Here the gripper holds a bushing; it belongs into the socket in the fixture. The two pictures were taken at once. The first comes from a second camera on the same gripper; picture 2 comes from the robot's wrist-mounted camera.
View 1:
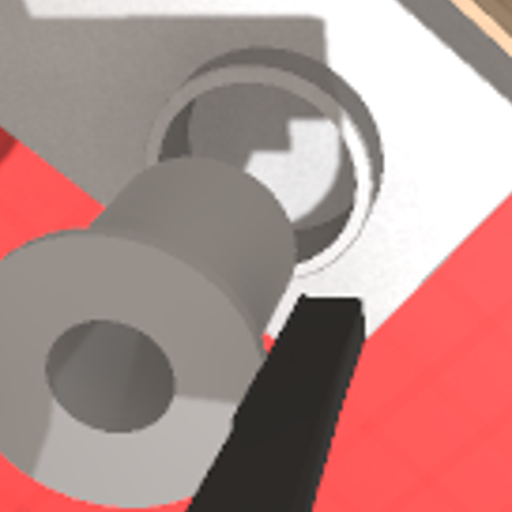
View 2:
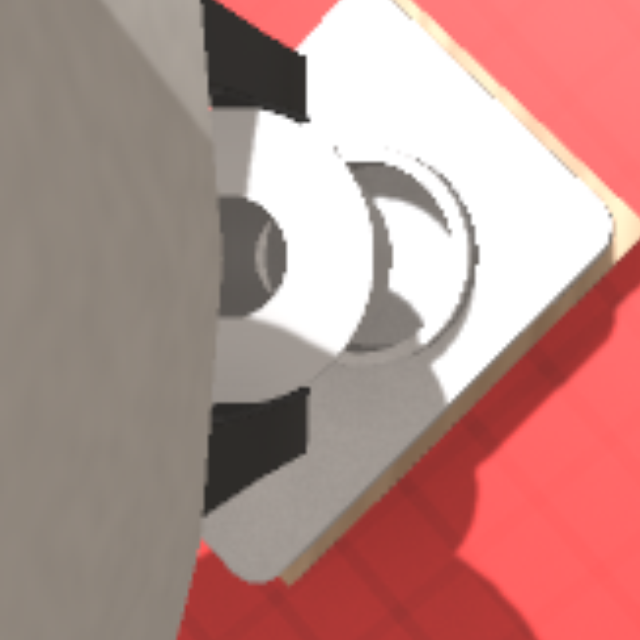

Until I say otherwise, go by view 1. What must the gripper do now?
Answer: It's lined up and straight, so push it straight in.
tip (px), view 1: (203, 244)
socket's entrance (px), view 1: (258, 178)
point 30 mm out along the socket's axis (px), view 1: (196, 269)
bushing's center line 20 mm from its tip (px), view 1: (150, 320)
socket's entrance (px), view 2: (358, 256)
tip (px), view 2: (304, 256)
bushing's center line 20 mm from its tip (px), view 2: (260, 256)
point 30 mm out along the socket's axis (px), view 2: (308, 256)
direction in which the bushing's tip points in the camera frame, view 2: [0.25, -0.08, 0.96]
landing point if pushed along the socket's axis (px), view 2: (348, 256)
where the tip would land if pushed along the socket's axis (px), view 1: (256, 168)
